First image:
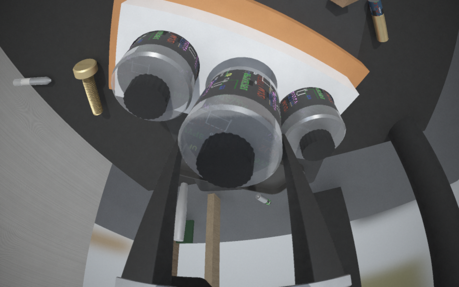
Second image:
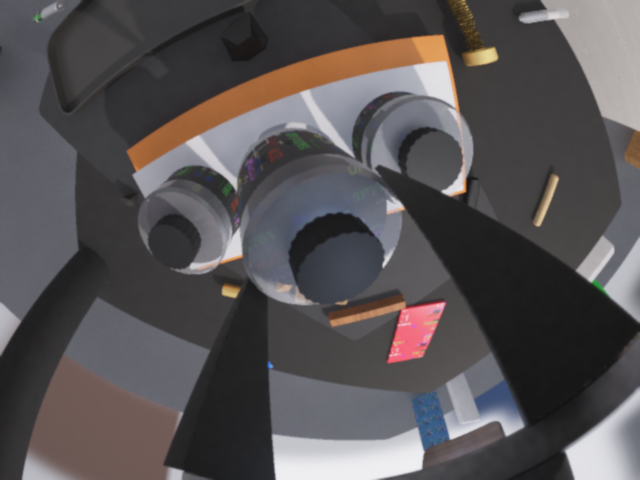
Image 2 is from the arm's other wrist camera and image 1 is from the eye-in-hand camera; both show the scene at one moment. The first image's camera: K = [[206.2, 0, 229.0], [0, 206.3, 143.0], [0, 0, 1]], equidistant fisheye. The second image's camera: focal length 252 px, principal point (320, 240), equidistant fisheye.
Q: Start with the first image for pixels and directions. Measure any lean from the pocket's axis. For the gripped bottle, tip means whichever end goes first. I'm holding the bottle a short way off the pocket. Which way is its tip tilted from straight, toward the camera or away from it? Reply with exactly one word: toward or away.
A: away

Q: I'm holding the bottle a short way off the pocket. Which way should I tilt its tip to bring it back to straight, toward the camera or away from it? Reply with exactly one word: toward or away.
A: toward

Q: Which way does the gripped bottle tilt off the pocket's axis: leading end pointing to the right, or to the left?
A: right

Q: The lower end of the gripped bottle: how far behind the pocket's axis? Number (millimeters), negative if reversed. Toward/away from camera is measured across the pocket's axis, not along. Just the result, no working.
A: 1.0
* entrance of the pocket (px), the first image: (241, 89)
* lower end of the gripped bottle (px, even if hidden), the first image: (242, 100)
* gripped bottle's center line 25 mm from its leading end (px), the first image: (238, 116)
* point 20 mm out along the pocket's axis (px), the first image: (242, 103)
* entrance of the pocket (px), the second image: (292, 172)
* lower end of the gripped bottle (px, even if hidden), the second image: (290, 179)
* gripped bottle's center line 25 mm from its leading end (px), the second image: (301, 198)
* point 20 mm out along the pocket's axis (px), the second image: (291, 183)
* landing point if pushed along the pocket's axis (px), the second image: (292, 171)
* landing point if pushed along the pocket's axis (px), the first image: (241, 90)
